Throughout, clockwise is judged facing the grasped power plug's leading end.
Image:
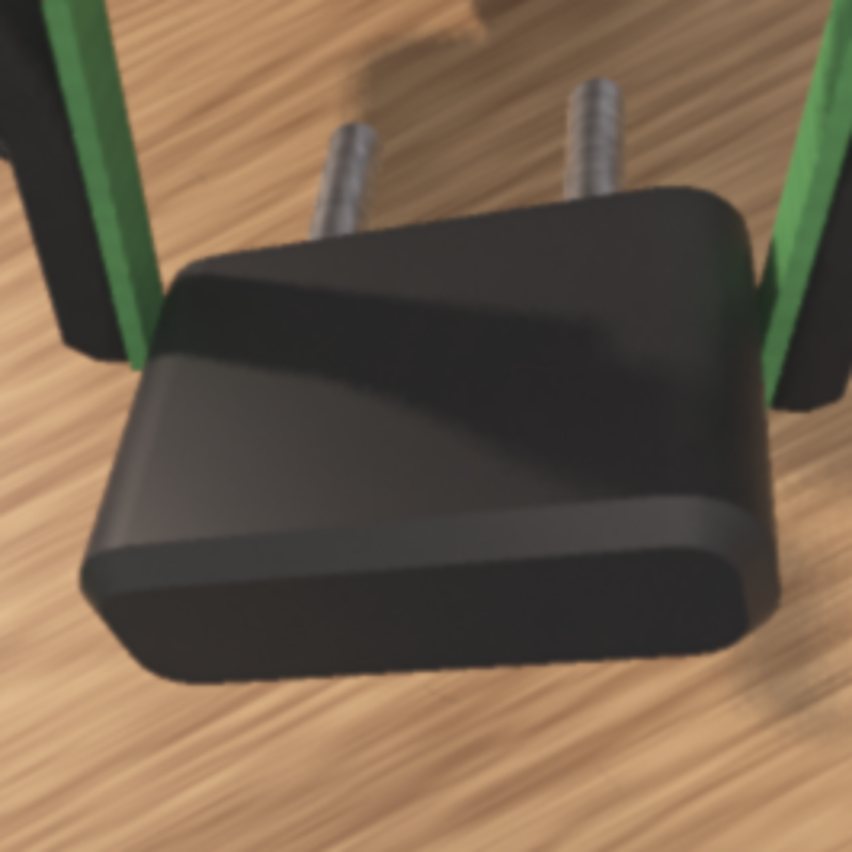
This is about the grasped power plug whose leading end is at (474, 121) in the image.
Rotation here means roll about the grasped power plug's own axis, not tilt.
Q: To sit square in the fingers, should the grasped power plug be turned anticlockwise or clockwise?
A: anticlockwise
